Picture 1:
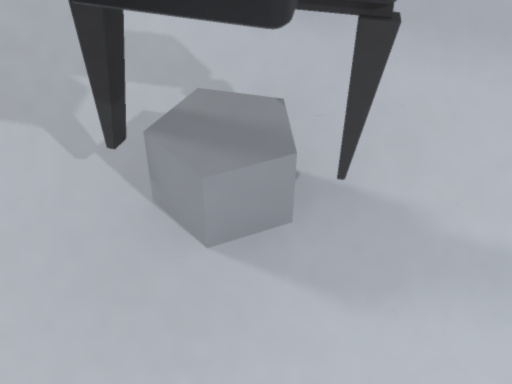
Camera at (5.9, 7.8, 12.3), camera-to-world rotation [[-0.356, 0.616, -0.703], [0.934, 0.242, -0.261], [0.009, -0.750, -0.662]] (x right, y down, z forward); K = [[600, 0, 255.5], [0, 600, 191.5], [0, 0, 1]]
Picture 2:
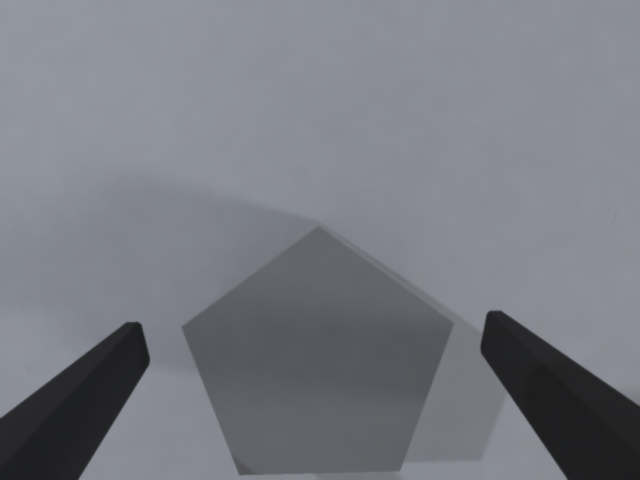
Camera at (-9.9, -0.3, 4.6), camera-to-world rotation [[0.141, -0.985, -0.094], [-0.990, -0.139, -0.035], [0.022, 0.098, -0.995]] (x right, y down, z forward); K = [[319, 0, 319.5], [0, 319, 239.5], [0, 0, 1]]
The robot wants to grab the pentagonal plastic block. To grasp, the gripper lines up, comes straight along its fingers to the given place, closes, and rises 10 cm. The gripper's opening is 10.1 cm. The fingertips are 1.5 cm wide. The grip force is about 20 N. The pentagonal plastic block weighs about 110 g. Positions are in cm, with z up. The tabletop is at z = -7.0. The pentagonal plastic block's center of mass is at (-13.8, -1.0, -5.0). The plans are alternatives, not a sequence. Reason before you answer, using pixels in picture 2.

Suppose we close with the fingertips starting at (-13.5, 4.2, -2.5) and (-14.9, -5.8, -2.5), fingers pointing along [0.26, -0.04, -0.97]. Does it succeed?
Open fingertips: (93, 334) and (504, 443)
Their height above the table: 4.5 cm
Way in: clear.
Between the pads: nothing. They close 0.3 cm short of it.
Answer: No.

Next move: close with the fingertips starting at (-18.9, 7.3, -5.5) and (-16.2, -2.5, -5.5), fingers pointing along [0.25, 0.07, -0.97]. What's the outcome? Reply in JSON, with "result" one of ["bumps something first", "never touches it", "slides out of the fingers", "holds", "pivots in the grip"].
Open fingertips: (50, 442) and (349, 403)
Their height above the table: 1.5 cm
Way in: a finger hits the pentagonal plastic block at (371, 469).
Answer: {"result": "bumps something first"}
